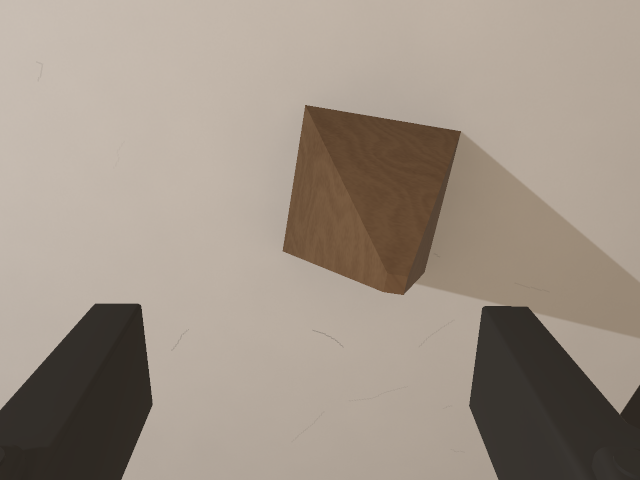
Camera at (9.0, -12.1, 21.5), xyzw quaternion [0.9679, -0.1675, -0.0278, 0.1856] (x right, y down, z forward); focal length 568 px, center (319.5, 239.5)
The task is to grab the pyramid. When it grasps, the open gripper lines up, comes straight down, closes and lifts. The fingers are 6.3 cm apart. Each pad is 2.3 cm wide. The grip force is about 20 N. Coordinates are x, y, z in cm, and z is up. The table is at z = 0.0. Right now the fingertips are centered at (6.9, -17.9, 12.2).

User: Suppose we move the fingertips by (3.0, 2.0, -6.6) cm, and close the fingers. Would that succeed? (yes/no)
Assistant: no

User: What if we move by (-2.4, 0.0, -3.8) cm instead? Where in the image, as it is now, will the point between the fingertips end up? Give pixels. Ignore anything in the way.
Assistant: (225, 301)
